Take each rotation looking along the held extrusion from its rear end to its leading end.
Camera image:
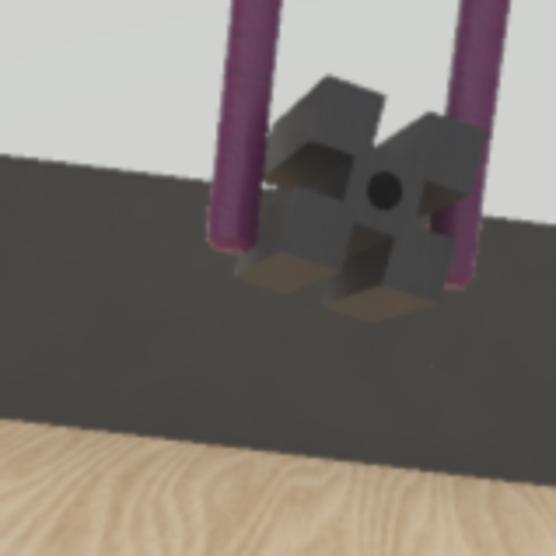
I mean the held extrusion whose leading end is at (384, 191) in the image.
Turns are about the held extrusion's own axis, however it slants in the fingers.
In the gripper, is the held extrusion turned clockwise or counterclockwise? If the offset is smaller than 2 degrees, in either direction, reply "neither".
counterclockwise
